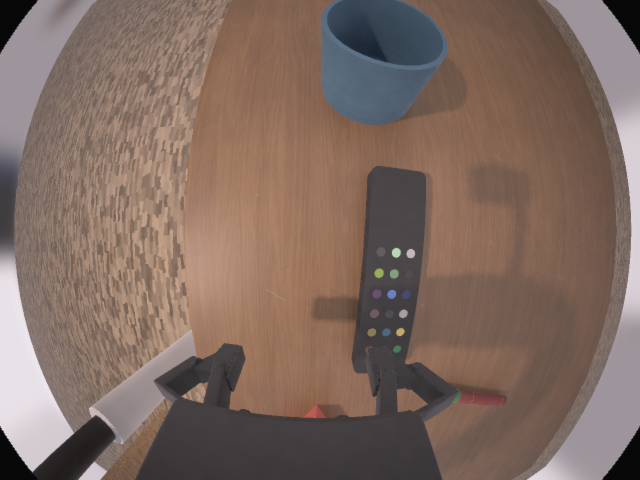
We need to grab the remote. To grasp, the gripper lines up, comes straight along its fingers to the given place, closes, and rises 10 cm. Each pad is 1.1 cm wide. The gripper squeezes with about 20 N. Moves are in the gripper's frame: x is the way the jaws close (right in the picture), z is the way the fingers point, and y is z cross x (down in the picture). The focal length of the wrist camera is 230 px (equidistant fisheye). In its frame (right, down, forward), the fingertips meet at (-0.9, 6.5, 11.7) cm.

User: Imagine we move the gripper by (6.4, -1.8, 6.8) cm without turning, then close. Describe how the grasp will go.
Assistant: It's held firmly, and lifts cleanly.
